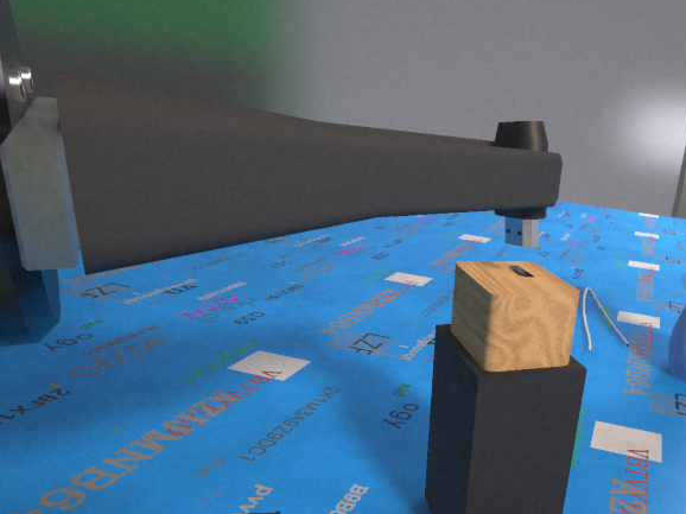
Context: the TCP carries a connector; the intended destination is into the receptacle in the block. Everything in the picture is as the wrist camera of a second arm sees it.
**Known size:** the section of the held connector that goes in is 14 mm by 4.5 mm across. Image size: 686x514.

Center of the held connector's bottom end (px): (519, 244)
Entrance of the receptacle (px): (519, 271)
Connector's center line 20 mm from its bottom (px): (520, 180)
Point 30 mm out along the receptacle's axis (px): (530, 180)
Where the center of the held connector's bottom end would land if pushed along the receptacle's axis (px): (515, 276)
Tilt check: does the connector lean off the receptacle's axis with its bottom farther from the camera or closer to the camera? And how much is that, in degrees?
4° closer
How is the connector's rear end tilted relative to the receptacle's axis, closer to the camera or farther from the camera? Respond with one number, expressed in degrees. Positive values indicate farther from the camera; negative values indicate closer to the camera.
4
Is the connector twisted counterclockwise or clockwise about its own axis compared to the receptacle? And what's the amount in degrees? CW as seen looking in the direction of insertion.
11° counterclockwise
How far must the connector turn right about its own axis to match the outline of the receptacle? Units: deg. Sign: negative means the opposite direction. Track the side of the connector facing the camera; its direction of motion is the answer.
-11
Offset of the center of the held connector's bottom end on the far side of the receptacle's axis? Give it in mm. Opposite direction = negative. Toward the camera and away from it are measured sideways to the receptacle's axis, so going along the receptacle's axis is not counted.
-7.5
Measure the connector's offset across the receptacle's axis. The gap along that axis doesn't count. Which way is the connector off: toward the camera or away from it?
Toward the camera, 7.5 mm.
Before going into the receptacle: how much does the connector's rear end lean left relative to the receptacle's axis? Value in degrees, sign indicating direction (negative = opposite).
6
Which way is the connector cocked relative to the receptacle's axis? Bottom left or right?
Right
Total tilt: 7°
